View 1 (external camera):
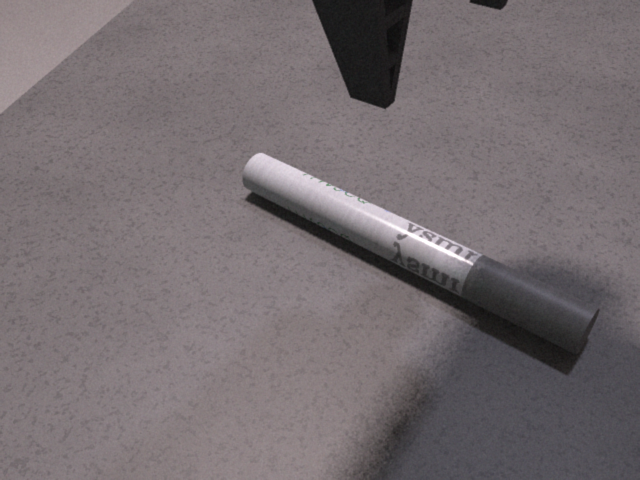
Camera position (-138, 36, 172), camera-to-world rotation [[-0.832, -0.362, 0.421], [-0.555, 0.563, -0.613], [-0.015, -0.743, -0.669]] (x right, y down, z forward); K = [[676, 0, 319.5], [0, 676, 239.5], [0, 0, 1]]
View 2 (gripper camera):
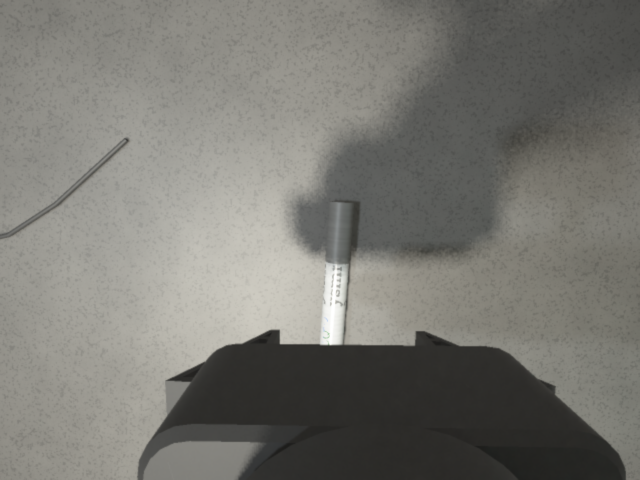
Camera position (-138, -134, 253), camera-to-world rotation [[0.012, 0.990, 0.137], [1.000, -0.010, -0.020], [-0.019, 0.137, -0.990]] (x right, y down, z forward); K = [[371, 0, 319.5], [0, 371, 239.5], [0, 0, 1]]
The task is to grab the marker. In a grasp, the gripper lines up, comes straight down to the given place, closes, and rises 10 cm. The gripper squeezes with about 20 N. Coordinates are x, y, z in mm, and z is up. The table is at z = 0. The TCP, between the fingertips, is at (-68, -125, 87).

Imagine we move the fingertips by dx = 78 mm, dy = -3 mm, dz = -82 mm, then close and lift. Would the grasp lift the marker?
Yes
